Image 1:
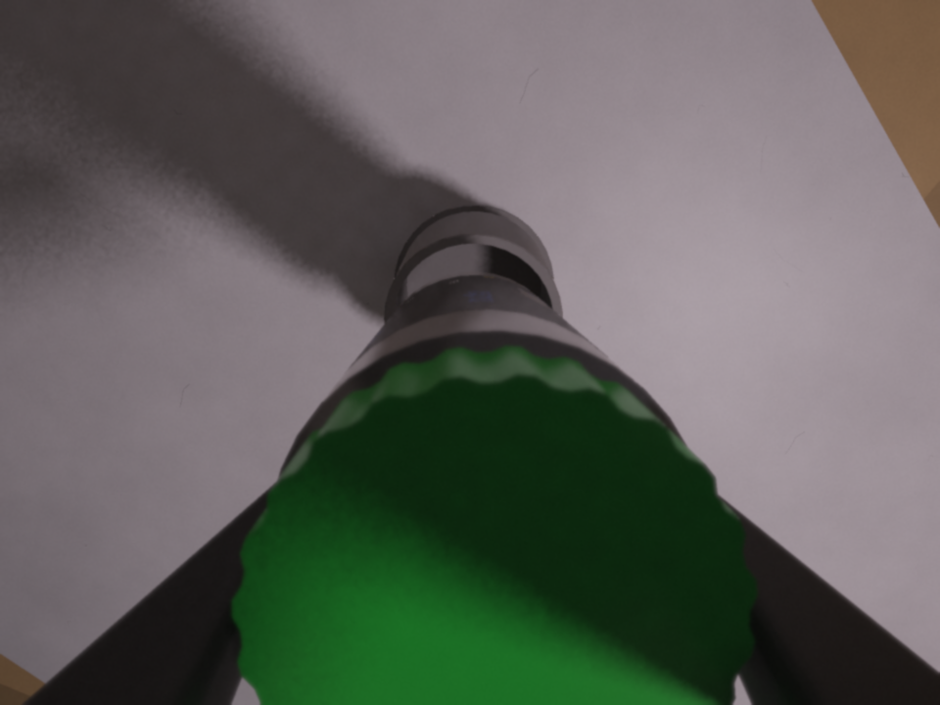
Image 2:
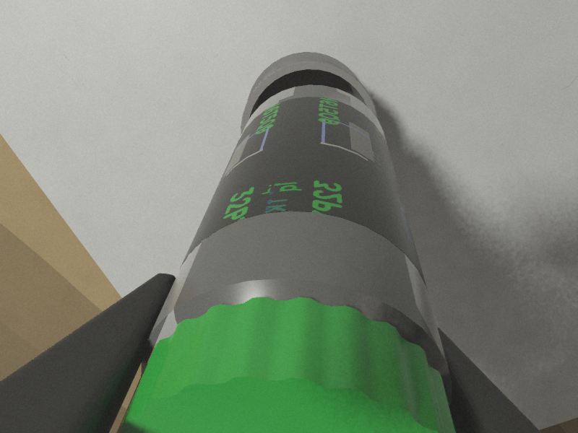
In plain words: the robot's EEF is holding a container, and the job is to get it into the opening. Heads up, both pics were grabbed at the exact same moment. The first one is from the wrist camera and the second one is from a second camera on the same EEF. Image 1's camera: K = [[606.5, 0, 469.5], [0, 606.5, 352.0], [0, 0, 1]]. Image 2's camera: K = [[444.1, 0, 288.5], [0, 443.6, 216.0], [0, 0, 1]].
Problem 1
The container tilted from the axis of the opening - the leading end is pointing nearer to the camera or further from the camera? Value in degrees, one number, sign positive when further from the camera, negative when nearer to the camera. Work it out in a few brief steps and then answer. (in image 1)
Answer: Leading end at [472, 364]
50 mm back along its center line: [478, 426]
If it were straight, that would be at [470, 474]
The difference has a component of 45.2 px nearer to the camera
At about 4.89 px/mm, that's 45.2 / 4.89 = 9.2 mm
Its back end leans asin(9.2 / 50) = 11° that way, so its leading end points further from the camera
So: 11
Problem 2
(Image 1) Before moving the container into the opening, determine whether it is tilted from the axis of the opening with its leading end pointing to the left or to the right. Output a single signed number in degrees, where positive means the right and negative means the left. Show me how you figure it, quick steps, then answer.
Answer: Leading end at [472, 364]
50 mm back along its center line: [478, 426]
If it were straight, that would be at [470, 474]
The difference has a component of 6.6 px to the right
At about 5.64 px/mm, that's 6.6 / 5.64 = 1.2 mm
Its back end leans asin(1.2 / 50) = 1° that way, so its leading end points to the left
So: -1
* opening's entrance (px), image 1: [473, 323]
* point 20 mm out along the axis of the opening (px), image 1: [473, 347]
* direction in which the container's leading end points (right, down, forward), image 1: [-0.02, -0.20, 0.98]
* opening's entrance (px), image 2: [309, 134]
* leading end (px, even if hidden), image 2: [312, 156]
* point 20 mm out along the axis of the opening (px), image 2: [311, 145]
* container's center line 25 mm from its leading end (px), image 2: [309, 192]
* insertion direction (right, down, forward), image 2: [0.01, -0.38, 0.93]
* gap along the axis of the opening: 33.3 mm
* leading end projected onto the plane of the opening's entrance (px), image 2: [309, 135]
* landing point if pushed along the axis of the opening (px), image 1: [473, 322]
